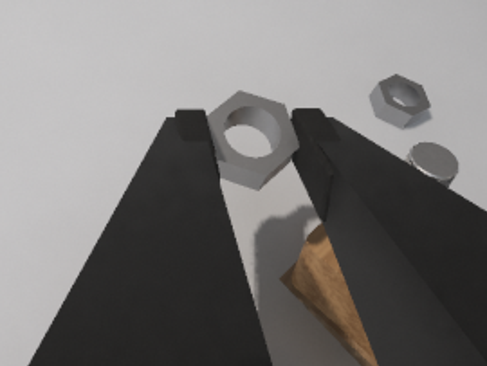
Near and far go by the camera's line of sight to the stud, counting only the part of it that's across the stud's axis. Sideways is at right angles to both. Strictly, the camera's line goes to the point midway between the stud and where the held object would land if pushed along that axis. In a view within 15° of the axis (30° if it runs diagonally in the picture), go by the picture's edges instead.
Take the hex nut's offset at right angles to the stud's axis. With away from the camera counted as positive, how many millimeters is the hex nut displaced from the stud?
-22 mm
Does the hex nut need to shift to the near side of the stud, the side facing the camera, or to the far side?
far
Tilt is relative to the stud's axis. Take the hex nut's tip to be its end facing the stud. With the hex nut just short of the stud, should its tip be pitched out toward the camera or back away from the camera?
Out toward the camera
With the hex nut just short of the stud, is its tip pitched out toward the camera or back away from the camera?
Back away from the camera
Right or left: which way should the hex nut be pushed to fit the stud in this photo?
It should be pushed to the right.
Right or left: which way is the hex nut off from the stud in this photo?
It's off to the left.
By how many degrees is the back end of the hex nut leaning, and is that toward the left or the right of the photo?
8°, toward the right.
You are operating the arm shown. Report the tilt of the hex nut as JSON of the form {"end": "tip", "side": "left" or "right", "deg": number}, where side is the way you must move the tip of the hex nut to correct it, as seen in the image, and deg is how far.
{"end": "tip", "side": "right", "deg": 8}
